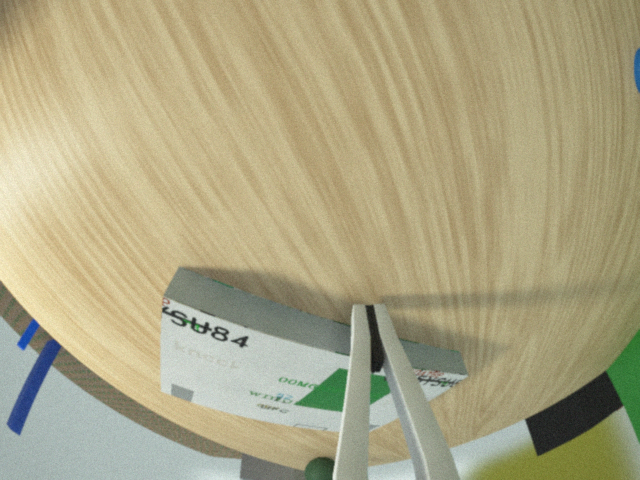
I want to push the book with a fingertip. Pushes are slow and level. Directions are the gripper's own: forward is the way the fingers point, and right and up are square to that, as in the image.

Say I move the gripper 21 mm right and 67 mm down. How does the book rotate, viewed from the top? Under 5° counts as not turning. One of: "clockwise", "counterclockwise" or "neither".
clockwise
